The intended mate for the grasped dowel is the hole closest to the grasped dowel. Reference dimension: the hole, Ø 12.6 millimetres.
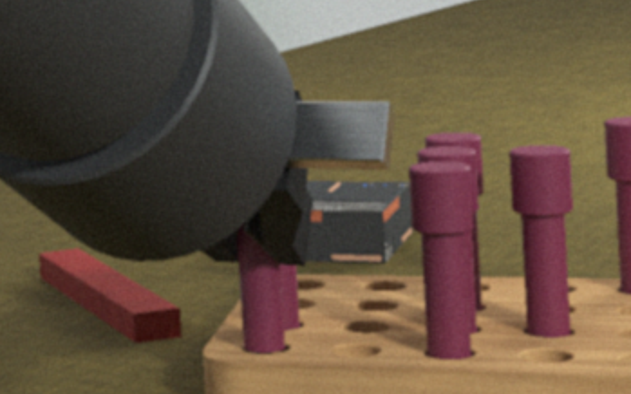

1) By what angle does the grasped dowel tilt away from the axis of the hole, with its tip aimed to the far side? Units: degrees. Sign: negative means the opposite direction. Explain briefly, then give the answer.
If it were straight, the grasped dowel would be seen about 75° from end-on
It's seen about 75° from end-on
Its back end leans 75 - 75 = 0°
So: 0

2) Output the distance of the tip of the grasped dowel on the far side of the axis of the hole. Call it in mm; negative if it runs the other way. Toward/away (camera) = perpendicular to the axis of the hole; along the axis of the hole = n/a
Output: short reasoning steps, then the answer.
Tip at (264, 347), hole at (265, 347)
Gap along the axis ≈ 0.2 mm
Pushed straight in, it lands at (264, 348)
Its miss has a component of 0.6 px to the near side
Scale that way ≈ 1.01 px/mm
Offset = 0.6 / 1.01 = 0.6 mm
So: -0.6
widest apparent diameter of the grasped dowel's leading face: 41 px
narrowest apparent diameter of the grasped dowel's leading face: 11 px
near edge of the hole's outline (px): (266, 353)
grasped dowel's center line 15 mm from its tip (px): (261, 292)
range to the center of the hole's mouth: 51.0 cm
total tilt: 0°
